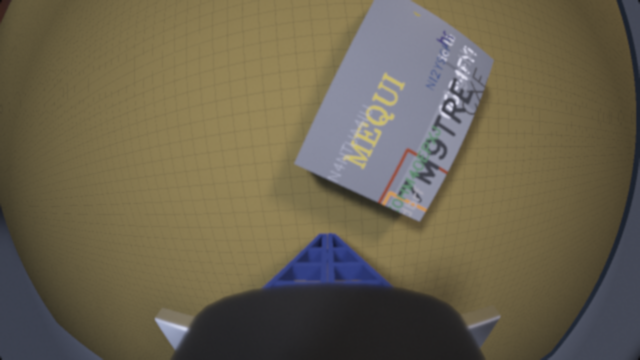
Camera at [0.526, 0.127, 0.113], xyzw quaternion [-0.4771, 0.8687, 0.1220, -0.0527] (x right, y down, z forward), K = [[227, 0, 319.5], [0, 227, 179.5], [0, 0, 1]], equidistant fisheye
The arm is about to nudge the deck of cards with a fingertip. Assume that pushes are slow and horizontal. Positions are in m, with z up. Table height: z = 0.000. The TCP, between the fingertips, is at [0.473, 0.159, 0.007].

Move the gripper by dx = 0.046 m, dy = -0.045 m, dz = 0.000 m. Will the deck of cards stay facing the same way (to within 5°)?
No

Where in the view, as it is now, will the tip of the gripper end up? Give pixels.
[356, 116]

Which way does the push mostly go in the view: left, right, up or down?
up

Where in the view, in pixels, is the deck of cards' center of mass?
[402, 102]

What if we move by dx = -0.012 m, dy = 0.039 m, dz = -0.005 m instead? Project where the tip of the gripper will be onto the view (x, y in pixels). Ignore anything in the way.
[285, 275]
